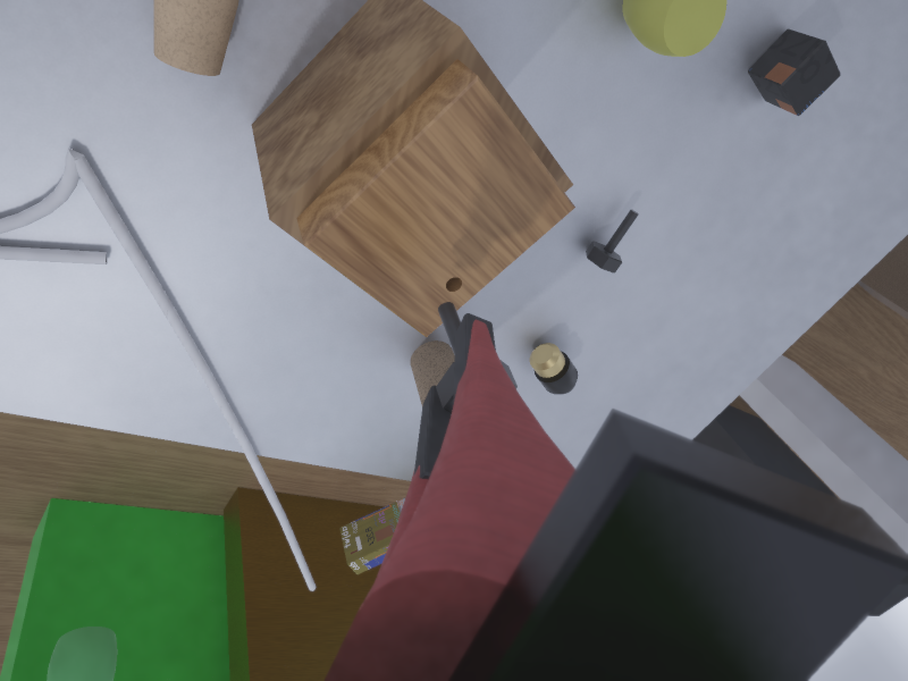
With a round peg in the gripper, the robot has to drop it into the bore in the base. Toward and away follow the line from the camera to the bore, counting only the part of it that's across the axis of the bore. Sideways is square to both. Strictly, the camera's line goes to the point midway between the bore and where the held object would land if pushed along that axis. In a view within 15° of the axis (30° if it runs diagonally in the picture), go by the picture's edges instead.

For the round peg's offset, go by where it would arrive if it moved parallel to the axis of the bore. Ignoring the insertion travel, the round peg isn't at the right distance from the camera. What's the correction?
Move it farther from the camera.
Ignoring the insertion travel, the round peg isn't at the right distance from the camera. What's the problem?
It's too close to the camera.
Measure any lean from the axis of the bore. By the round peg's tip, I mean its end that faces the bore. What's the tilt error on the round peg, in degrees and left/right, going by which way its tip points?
6° right
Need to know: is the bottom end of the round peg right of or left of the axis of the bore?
left
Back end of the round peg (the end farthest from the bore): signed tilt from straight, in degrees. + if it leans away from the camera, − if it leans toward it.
10°
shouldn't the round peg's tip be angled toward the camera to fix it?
no
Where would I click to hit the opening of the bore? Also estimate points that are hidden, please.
[454, 284]
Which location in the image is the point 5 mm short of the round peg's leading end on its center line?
[451, 320]
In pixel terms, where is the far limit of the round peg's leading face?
[448, 312]
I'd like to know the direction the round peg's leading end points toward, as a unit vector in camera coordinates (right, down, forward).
[-0.29, -0.76, 0.59]
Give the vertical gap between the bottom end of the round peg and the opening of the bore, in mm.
14.9 mm
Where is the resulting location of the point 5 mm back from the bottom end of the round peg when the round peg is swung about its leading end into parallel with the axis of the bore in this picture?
[451, 318]
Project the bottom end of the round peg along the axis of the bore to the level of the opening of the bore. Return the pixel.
[431, 279]
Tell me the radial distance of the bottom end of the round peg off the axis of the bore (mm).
8.1 mm
